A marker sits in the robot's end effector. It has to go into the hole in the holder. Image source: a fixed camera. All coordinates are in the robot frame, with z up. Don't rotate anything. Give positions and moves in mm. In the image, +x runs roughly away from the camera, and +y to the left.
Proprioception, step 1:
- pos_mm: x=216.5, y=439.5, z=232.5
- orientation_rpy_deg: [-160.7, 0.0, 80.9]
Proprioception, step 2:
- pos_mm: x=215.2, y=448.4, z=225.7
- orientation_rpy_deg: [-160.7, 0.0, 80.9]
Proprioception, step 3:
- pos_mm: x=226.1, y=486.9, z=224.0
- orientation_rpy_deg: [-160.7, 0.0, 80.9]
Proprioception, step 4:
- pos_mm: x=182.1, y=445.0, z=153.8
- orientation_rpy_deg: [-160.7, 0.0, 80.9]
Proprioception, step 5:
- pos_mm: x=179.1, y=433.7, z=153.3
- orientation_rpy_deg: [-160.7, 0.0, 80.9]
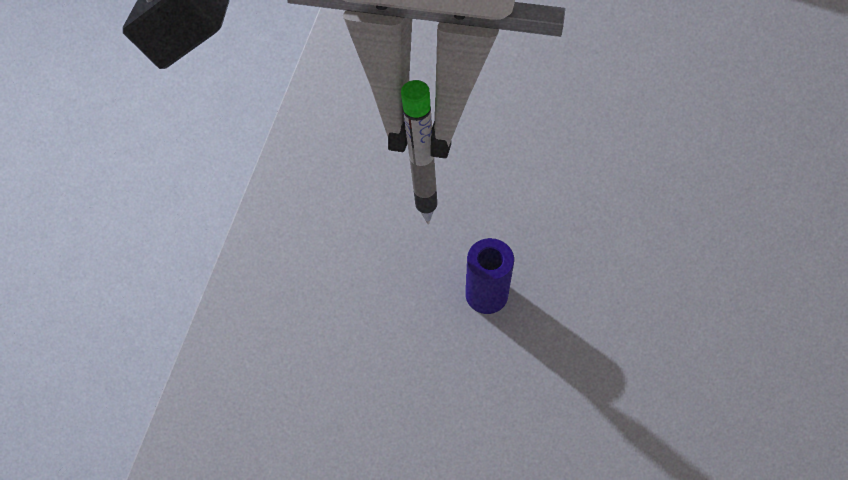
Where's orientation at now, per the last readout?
[-160.7, 0.0, 80.9]
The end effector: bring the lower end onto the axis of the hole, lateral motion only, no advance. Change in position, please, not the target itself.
x=-16.2, y=-39.2, z=0.0
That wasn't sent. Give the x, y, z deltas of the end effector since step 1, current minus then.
x=-37.4, y=-5.8, z=-79.2
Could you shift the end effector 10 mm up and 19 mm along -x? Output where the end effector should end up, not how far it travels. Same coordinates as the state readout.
x=160.1, y=433.7, z=163.3
